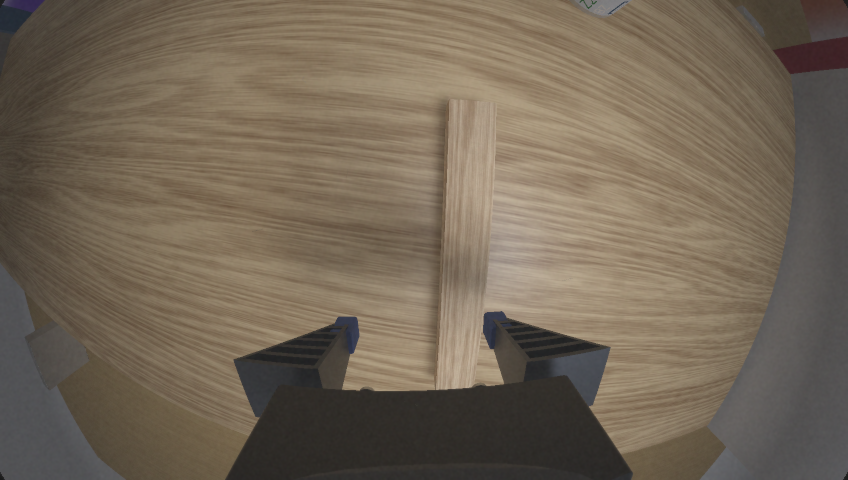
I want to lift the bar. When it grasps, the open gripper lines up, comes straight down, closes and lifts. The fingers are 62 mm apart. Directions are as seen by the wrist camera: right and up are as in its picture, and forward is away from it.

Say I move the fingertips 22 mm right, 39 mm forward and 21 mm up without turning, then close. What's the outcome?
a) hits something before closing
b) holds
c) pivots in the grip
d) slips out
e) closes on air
b

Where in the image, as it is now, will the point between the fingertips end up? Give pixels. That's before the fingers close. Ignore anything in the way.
(457, 274)

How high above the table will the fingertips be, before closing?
11 mm

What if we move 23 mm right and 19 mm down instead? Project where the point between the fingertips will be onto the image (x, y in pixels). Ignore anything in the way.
(466, 360)
